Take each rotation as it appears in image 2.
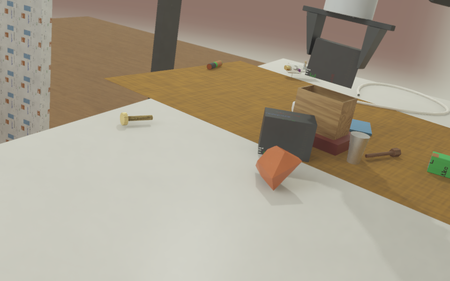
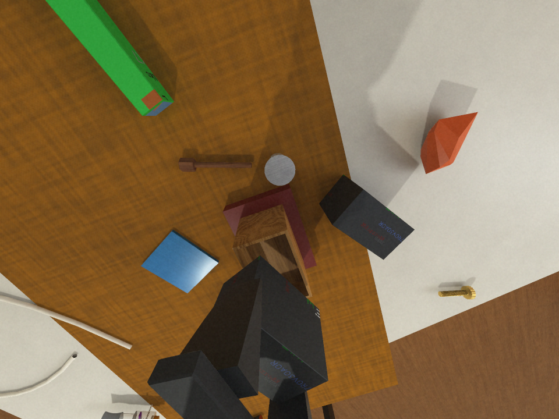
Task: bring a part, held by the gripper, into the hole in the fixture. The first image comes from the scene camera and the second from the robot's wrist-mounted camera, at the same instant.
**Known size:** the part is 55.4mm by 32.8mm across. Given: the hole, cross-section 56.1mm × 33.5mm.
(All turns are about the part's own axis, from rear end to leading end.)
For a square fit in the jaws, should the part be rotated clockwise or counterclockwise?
Clockwise
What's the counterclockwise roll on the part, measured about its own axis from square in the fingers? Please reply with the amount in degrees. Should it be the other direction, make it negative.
24
